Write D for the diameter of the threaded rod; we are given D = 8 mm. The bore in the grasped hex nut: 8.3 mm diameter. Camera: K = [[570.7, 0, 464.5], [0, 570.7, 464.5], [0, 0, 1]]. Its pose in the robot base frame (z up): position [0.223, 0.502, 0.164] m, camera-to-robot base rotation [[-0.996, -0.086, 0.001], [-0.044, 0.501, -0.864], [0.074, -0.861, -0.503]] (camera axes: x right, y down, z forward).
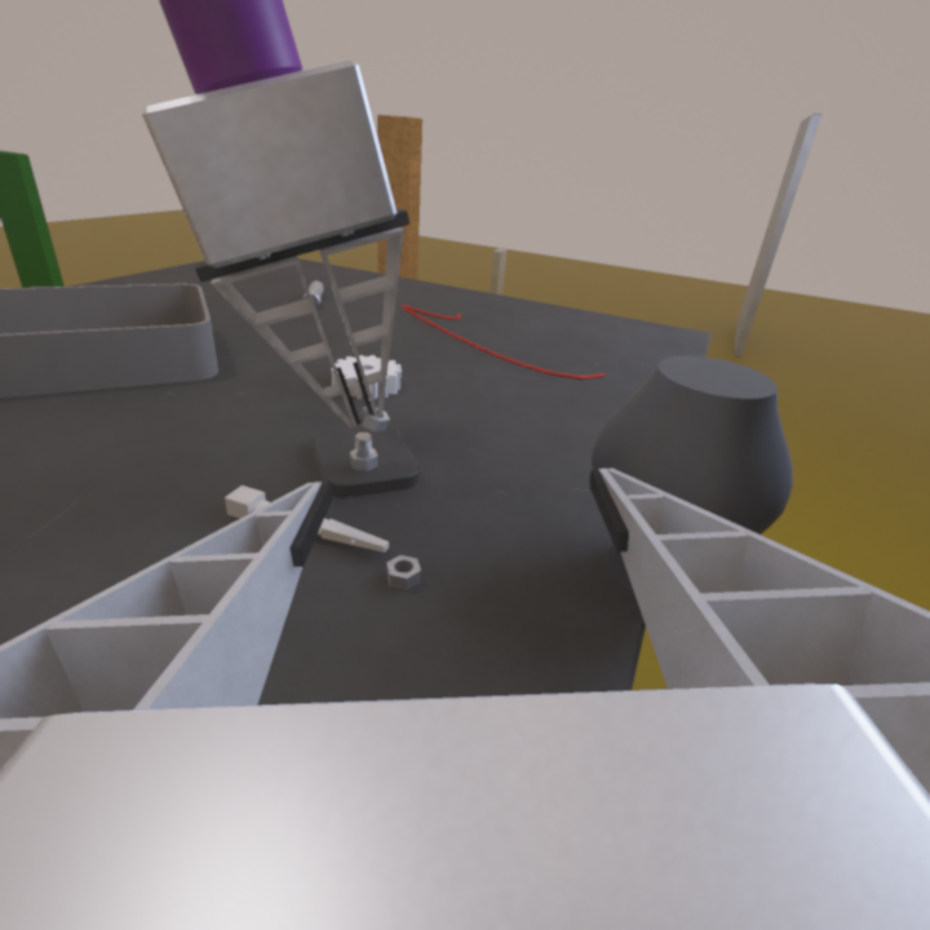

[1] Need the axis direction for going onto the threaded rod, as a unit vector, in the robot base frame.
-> [0.00, 0.00, -1.00]
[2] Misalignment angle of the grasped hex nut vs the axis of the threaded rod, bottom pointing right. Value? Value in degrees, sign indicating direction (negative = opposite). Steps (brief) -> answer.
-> Bottom at (371,424)
10 mm back along its center line: (378,408)
If it were straight, that would be at (371,406)
The difference has a component of 6.7 px right
At about 2.01 px/mm, that's 6.7 / 2.01 = 3.3 mm
Its top leans asin(3.3 / 10) = 19° that way, so its bottom points left
=> -19
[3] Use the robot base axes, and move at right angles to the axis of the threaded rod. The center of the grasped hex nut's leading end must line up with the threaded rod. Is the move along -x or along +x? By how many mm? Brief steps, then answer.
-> Move right ≈ -4.2 mm, along [-0.98, -0.19, 0.00]
Move to the far side ≈ -2.0 mm, along [0.19, -0.98, 0.00]
x: -4.2 × -0.98 + -2.0 × 0.19 = 3.7 mm
=> +x, 3.7 mm
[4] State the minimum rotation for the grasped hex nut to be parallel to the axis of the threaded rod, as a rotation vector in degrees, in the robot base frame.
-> [-2, 19, 0]
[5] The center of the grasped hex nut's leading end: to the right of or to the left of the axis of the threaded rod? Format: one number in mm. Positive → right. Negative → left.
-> 4.2
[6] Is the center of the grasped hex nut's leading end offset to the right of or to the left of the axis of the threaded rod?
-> Right
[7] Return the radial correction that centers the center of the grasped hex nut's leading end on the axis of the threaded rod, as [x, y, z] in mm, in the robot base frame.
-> [3.8, 2.8, 0.0]
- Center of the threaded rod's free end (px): (363,435)
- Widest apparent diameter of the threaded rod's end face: 15 px
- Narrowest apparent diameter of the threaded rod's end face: 7 px
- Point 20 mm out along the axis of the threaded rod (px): (362,399)
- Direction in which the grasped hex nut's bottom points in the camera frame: [-0.40, 0.80, 0.44]
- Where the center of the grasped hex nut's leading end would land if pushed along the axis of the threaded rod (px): (371,433)
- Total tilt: 19°
